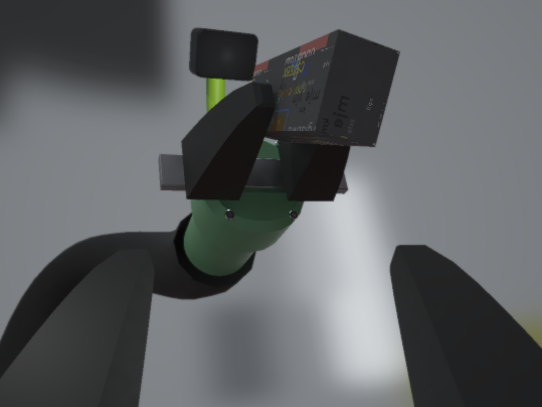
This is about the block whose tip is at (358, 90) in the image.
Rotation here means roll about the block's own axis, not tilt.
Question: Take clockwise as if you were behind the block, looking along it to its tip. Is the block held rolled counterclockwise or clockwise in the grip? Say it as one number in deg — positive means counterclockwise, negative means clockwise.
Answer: 10
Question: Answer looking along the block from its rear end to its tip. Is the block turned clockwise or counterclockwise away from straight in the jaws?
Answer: counterclockwise
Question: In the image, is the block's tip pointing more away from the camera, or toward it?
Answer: toward
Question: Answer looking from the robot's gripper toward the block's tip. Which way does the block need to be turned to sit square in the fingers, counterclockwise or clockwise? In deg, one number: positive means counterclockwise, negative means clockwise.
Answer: -10
